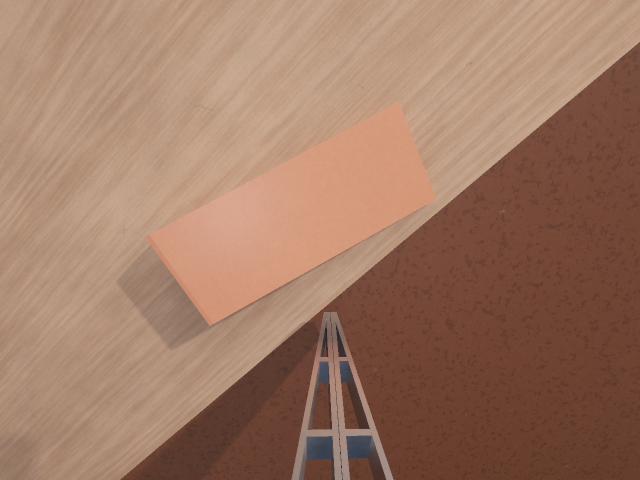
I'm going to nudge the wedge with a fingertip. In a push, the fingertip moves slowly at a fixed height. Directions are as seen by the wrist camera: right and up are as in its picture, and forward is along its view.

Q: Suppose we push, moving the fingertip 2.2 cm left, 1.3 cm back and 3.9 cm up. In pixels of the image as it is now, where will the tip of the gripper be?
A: [283, 246]

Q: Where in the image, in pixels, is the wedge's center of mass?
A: [272, 228]

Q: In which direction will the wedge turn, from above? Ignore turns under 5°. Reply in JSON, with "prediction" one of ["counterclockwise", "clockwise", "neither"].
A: {"prediction": "neither"}
